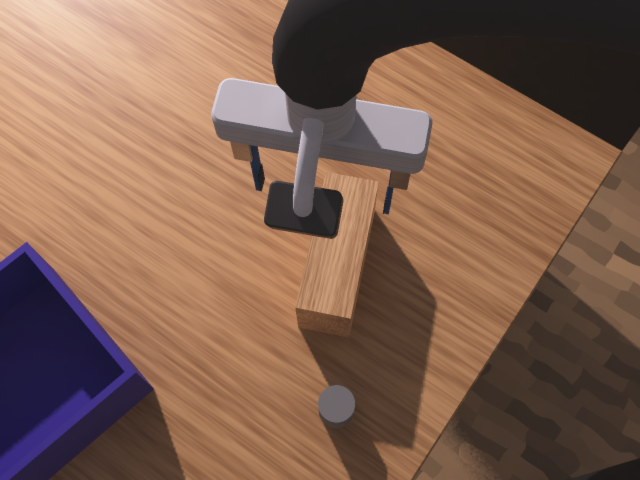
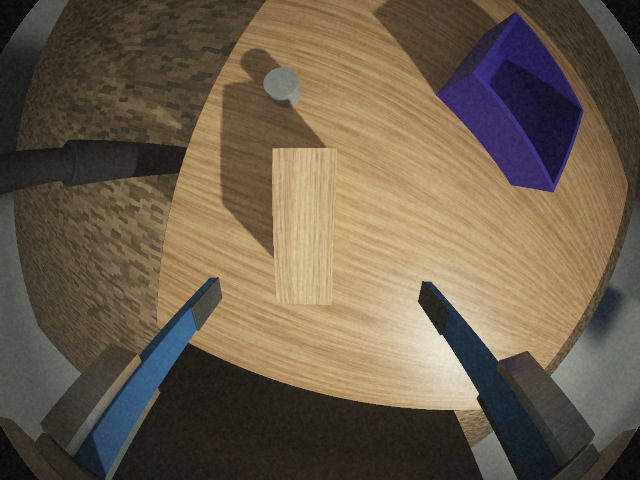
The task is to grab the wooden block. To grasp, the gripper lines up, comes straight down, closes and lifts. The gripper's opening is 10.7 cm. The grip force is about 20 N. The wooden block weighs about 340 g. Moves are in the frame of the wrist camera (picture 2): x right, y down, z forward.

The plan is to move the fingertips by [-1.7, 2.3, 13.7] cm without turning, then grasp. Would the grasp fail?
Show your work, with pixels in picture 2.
Open fingertips: [257, 282] and [352, 285]
Their height above the table: 3.9 cm
Way in: clear.
The fingers overlap it by 3.5 cm from their tips.
Width at the pads: 5.2 cm
Once gripped, the pads press on it head-on.
Weight: about 340 g
Center of mass: [306, 223], 7.0 cm horizontally from the middle of where it's gripped
The pads can hold that.
Answer: No.

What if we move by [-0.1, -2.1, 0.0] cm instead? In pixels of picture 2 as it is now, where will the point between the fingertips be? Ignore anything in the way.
[317, 252]

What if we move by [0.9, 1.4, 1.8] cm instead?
[334, 308]

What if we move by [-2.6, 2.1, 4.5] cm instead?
[284, 306]

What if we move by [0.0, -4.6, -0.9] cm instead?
[320, 197]

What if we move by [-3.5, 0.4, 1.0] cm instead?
[257, 293]

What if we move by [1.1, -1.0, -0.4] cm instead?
[342, 274]

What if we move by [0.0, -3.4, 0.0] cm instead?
[320, 224]

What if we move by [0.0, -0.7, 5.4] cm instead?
[320, 266]
